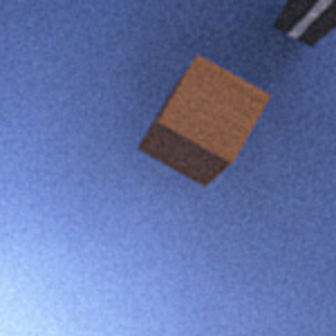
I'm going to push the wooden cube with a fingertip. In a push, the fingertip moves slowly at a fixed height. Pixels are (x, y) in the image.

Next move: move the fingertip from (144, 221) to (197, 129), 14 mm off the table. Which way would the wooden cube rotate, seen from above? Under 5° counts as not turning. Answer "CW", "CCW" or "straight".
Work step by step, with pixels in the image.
In the image, it goes mostly up.
The center of mass is at (201, 122).
The push's line passes through the center of mass.
Pushing up, through the center of mass, slides it with almost no turn.
Answer: straight
